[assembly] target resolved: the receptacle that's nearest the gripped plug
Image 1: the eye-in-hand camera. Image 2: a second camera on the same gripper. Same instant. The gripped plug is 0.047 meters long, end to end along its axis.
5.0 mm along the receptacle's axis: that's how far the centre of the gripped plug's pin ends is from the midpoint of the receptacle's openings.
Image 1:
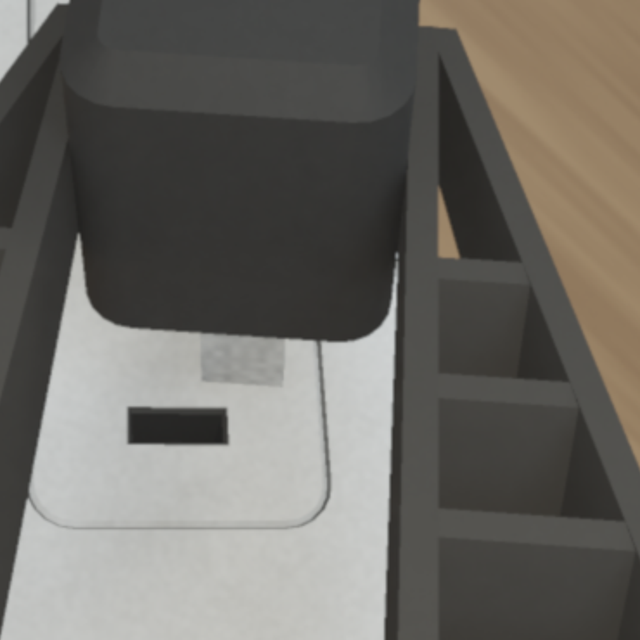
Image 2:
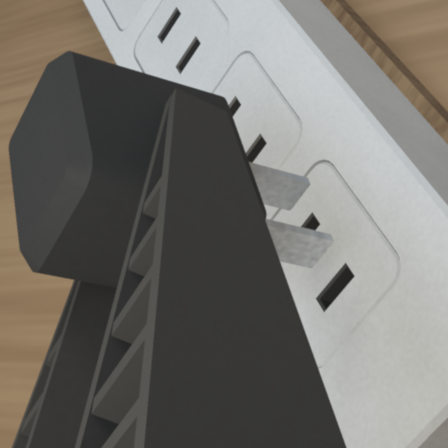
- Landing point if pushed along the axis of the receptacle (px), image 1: [241, 336]
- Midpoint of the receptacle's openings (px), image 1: [175, 353]
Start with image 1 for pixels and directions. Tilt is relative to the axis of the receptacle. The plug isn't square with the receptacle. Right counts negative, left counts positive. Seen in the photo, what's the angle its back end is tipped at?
8°
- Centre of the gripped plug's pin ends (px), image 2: [311, 222]
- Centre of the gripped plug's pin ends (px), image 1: [249, 308]
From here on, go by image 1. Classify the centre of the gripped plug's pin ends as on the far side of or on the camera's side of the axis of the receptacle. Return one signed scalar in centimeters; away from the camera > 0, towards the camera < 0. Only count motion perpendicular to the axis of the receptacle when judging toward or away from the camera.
0.3
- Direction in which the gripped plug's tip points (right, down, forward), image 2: [0.87, 0.20, 0.44]
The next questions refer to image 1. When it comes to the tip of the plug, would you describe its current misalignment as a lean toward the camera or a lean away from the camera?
Toward
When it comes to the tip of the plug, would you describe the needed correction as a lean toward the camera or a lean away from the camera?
Away
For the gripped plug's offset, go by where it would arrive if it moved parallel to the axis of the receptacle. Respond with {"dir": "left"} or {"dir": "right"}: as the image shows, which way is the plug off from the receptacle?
{"dir": "right"}
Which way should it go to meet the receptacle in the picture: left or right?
Left
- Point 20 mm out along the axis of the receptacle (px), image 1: [204, 233]
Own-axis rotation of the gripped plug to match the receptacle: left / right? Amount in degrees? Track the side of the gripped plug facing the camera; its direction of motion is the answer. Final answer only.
Right, 8°
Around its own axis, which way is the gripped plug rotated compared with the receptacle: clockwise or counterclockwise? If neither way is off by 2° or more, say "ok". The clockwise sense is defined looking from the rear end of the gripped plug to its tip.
Clockwise
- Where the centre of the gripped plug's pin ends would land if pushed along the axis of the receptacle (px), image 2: [333, 230]
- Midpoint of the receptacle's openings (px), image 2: [318, 260]
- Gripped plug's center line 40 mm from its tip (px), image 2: [80, 166]
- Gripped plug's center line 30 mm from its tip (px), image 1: [250, 78]
